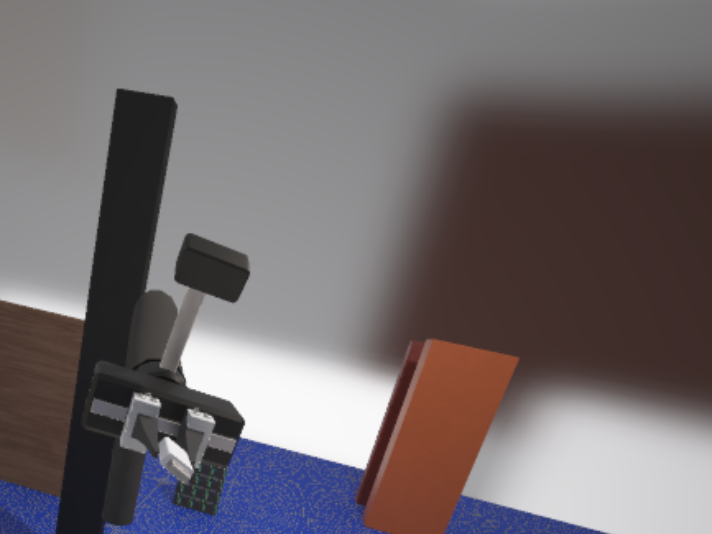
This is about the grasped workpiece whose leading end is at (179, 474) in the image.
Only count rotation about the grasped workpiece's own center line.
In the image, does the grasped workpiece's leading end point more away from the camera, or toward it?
Toward

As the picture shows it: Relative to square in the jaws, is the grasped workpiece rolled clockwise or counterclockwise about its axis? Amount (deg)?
Clockwise, 23°

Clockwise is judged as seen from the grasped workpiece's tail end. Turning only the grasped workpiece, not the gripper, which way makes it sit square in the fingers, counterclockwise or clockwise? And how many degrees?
Clockwise, 23°

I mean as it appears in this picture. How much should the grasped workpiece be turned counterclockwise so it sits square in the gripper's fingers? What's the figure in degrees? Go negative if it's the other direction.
23

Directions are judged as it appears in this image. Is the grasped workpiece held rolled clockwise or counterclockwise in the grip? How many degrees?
Clockwise, 23°
